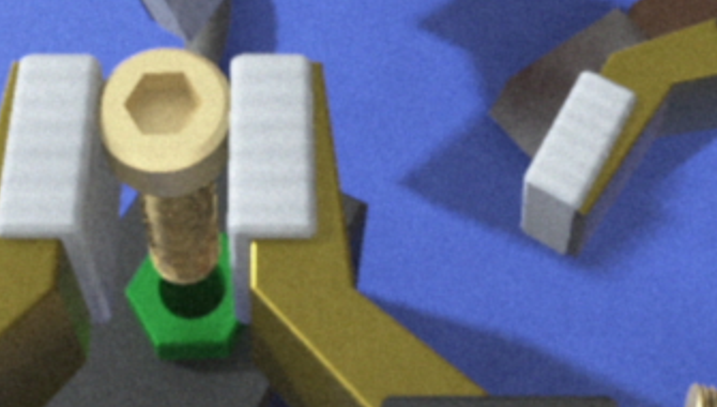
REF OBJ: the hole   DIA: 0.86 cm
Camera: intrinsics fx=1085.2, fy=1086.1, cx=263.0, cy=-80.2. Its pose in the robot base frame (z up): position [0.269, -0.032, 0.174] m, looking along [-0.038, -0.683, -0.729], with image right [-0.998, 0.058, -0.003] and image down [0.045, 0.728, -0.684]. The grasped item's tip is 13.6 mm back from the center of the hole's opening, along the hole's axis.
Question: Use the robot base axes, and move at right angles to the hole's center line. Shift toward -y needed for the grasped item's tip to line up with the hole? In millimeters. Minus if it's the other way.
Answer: 2.0
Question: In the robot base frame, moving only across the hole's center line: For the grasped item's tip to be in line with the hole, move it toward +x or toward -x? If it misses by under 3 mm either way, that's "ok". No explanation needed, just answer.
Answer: ok
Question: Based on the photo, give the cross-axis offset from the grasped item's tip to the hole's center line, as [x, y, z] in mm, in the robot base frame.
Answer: [-0.2, -2.0, 0.0]
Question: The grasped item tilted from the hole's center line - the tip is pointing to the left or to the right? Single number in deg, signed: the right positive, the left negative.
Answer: 1
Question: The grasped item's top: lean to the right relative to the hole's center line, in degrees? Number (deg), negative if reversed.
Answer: -1
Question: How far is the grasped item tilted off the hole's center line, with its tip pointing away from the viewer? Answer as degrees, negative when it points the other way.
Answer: 5
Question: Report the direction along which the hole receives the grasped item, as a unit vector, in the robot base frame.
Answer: [0.00, 0.00, -1.00]
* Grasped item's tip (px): (185, 250)
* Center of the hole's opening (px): (192, 286)
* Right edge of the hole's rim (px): (226, 280)
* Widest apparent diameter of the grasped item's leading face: 68 px
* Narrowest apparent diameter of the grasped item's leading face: 64 px
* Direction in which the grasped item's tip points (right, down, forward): [0.00, 0.62, 0.79]
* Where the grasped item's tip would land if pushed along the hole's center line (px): (191, 301)
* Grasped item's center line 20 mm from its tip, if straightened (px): (174, 159)
